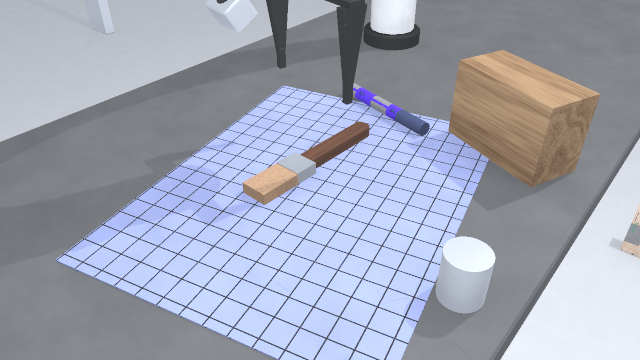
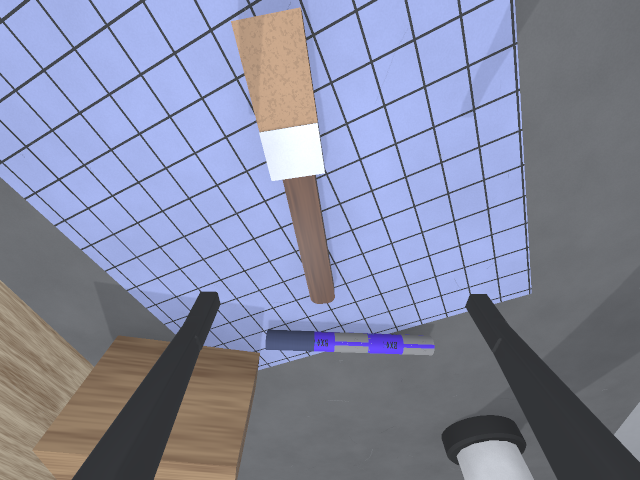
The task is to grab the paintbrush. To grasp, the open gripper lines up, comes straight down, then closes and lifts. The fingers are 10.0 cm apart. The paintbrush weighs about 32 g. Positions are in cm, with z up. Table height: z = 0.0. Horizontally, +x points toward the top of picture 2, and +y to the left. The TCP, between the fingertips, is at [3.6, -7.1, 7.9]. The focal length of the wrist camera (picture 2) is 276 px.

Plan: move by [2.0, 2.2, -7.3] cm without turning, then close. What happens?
It's held firmly, and lifts cleanly.

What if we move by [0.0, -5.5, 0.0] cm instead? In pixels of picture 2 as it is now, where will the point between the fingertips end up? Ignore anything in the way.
[479, 299]

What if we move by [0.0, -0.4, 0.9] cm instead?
[355, 315]

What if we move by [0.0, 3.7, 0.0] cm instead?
[252, 298]

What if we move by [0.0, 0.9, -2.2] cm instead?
[321, 265]

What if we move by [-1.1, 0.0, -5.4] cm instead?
[336, 247]

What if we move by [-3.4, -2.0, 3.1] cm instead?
[397, 423]

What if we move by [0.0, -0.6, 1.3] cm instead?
[362, 325]

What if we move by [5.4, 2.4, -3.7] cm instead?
[285, 138]
